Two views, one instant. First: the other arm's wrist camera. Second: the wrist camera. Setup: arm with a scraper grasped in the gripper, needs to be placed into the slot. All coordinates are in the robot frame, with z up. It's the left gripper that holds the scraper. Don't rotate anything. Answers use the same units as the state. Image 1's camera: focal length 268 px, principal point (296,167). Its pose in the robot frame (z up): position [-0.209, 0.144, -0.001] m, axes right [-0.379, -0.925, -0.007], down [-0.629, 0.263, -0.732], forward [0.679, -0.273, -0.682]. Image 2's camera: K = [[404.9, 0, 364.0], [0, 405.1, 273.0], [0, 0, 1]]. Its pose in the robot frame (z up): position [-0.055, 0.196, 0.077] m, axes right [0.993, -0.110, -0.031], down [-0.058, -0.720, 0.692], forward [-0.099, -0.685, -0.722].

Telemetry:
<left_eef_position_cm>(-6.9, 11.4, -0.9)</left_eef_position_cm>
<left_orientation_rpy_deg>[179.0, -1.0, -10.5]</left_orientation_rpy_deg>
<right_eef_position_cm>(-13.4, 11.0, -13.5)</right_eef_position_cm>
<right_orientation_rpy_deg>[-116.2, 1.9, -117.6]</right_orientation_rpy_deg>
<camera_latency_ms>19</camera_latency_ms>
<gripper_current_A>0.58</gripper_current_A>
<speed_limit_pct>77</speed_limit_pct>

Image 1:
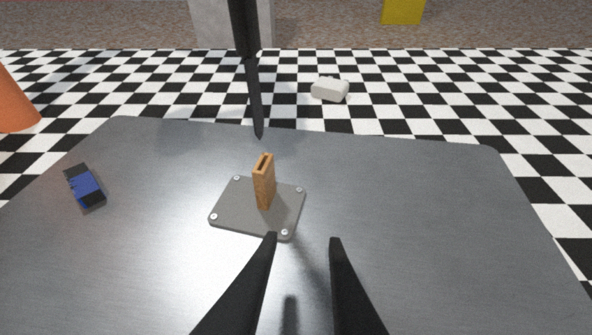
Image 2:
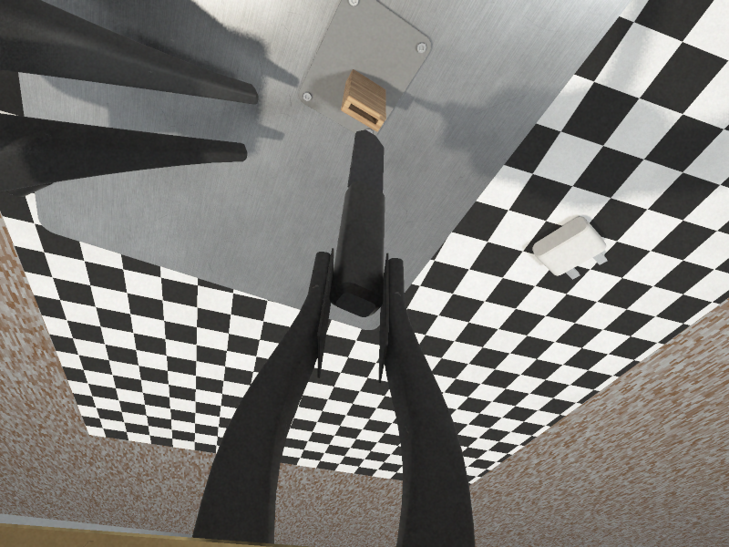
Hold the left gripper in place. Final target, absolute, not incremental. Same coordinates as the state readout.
(-6.9, 11.4, -0.9)
